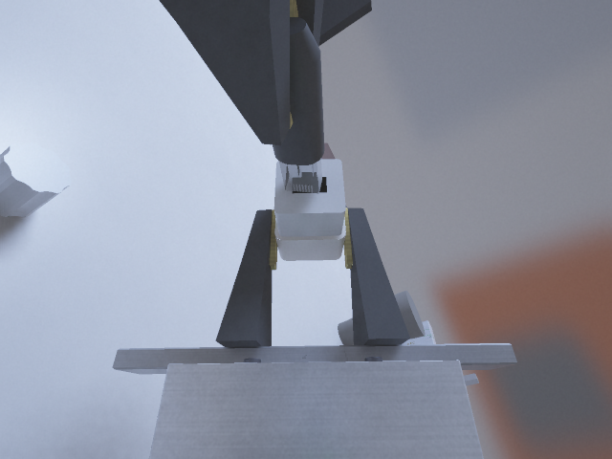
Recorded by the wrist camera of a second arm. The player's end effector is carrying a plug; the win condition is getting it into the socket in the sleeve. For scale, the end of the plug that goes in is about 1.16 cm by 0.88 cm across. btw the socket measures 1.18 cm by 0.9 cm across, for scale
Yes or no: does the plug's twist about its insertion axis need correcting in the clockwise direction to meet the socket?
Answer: No

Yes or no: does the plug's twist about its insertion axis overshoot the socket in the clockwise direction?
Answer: Yes

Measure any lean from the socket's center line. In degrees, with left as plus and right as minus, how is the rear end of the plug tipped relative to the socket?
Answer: +3°

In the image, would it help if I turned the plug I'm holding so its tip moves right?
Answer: No

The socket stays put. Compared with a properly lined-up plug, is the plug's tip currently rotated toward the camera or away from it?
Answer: The tip is rotated 3° toward the camera.

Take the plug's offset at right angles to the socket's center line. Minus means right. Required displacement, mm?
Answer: -1.9 mm

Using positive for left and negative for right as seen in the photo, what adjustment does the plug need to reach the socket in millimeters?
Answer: -1.9 mm

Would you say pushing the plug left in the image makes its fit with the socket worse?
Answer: Yes
